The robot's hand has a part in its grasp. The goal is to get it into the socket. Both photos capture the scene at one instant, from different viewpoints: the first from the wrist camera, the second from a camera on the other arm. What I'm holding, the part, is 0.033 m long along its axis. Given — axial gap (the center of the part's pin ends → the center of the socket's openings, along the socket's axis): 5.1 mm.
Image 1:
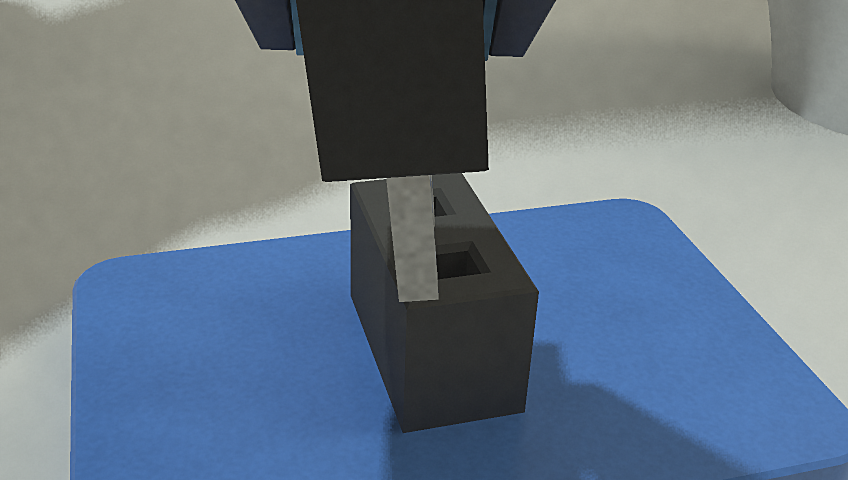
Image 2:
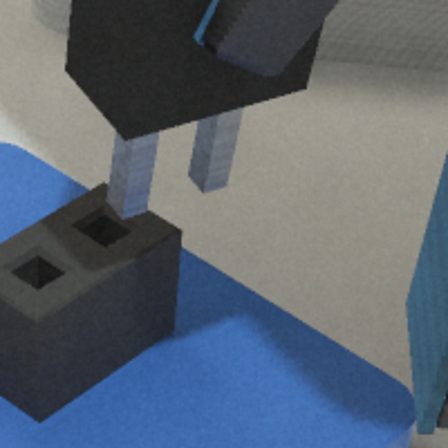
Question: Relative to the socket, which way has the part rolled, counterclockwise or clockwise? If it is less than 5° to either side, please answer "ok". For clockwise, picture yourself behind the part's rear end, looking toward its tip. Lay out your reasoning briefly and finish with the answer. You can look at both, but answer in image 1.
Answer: Across its tip, its midline runs from (399, 252) to (436, 250)
Matched to the socket, that would run from (399, 255) to (435, 247)
So it's rolled about 15° clockwise
=> Clockwise
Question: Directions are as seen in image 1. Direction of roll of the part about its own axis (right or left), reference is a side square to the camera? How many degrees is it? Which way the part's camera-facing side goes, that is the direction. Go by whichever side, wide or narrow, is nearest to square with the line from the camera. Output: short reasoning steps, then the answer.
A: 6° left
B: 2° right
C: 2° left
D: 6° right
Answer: Across its tip, its midline runs from (399, 252) to (436, 250)
Square to the camera, that would run from (399, 253) to (436, 249)
So it's rolled about 2° left
=> C
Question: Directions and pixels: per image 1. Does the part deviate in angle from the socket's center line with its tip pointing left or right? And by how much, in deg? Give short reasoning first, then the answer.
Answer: Tip at (417, 251)
20 mm back along its center line: (401, 60)
If it were straight, that would be at (425, 57)
The difference has a component of 23.7 px left
At about 11.62 px/mm, that's 23.7 / 11.62 = 2.0 mm
Its rear end leans asin(2.0 / 20) = 6° that way, so its tip points right
=> Right, 6°
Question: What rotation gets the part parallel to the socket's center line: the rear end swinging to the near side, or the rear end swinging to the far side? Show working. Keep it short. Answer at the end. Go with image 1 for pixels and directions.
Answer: Tip at (417, 251)
20 mm back along its center line: (401, 60)
If it were straight, that would be at (425, 57)
The difference has a component of 3.4 px to the near side
At about 4.45 px/mm, that's 3.4 / 4.45 = 0.8 mm
Its rear end leans asin(0.8 / 20) = 2° that way, so its tip points to the far side
=> Far side
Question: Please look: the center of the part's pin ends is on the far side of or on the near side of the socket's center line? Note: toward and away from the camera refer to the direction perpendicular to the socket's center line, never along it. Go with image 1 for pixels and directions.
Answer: Near side
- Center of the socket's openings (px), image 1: (437, 230)
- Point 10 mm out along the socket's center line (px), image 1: (441, 149)
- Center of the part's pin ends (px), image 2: (167, 193)
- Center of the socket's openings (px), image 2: (72, 246)
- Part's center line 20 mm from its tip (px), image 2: (193, 48)
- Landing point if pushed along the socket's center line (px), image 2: (165, 228)
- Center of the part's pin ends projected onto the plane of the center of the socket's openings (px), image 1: (416, 294)
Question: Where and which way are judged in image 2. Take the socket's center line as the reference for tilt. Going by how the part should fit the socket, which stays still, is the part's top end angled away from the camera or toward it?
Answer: The top end is angled 4 degrees toward the camera.
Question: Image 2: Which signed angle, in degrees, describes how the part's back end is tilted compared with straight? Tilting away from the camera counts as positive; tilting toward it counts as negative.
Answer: -4°
